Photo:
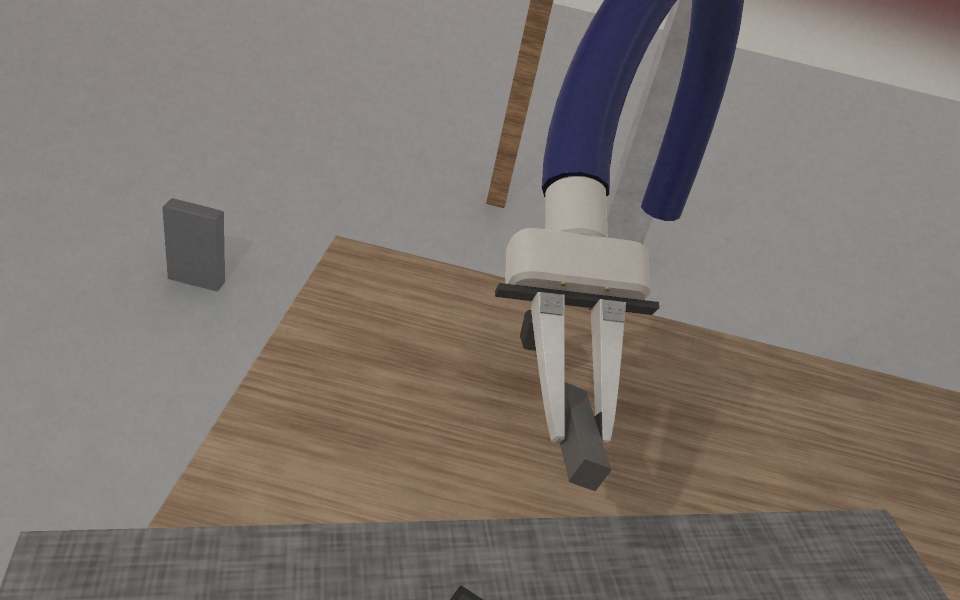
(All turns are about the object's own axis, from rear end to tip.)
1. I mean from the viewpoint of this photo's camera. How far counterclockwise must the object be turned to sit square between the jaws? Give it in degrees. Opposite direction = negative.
17
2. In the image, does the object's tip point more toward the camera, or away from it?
toward
